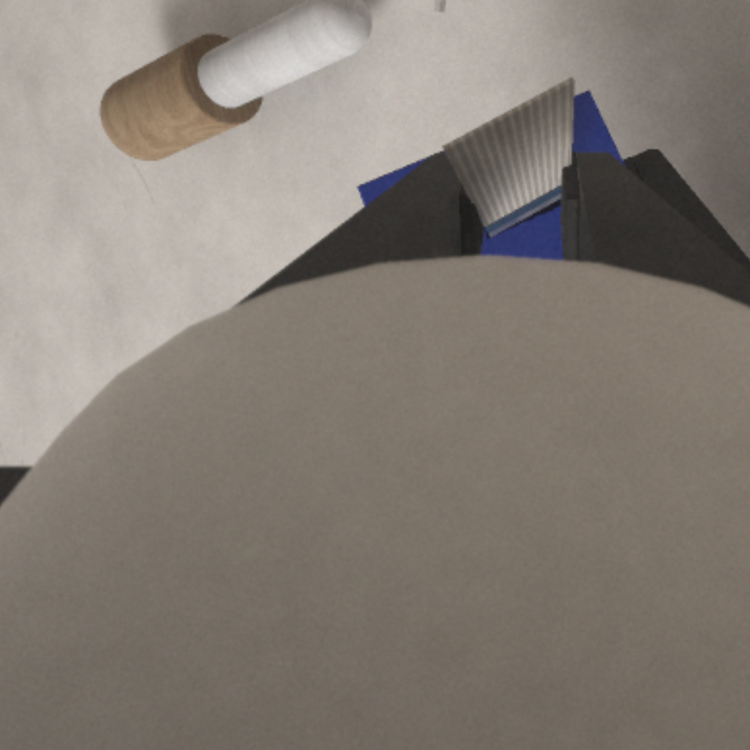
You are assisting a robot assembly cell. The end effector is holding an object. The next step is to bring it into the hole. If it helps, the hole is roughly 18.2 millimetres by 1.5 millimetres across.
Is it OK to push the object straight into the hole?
No. Tilt the object's tail end 4.2° to the right and 4.9° toward the bottom of the picture, pivoting on its tip. Turn it 5.5° clockwise, as seen from its tail end. Then push it straight in.
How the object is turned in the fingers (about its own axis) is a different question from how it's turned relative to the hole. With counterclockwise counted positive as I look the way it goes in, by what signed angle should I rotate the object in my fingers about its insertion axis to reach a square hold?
-29.0°
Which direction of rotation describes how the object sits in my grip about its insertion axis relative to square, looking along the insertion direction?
Counterclockwise
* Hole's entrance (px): (529, 214)
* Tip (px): (529, 212)
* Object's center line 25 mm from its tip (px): (523, 181)
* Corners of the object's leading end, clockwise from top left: (488, 233), (568, 188), (570, 192), (490, 237)
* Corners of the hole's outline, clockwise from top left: (484, 229), (570, 192), (573, 199), (487, 237)
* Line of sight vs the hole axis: 6.9°
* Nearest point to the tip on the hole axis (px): (529, 213)
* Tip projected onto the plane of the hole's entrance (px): (529, 213)
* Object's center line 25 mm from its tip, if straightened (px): (534, 194)
